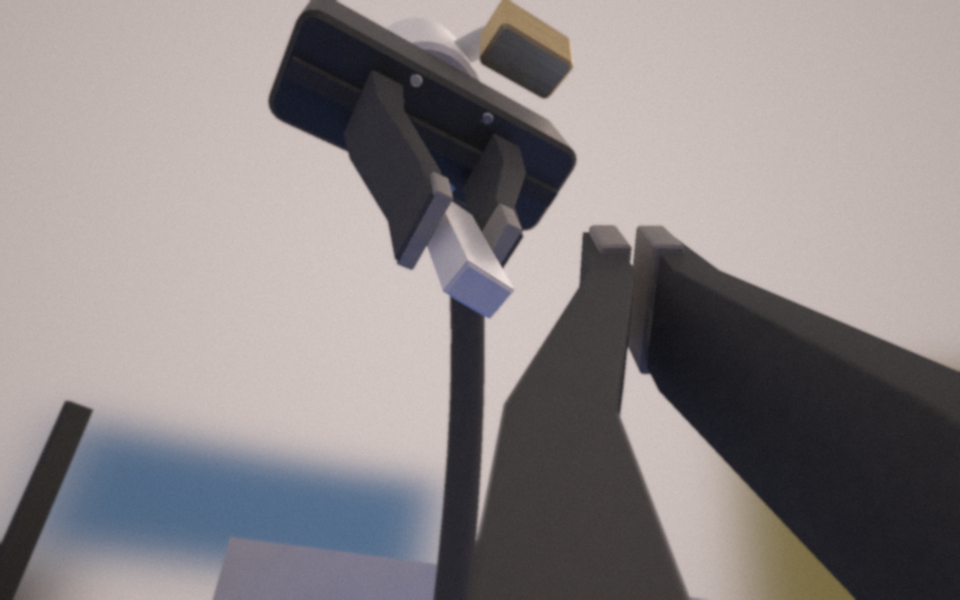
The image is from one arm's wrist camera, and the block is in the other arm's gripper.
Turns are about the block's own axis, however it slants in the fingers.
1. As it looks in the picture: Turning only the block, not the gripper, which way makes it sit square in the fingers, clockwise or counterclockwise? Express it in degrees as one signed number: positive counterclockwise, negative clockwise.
10
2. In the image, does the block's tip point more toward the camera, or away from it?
Toward
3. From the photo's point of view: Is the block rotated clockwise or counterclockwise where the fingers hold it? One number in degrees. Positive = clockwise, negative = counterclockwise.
10
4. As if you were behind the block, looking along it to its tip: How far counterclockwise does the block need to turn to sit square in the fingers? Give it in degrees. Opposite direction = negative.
-10
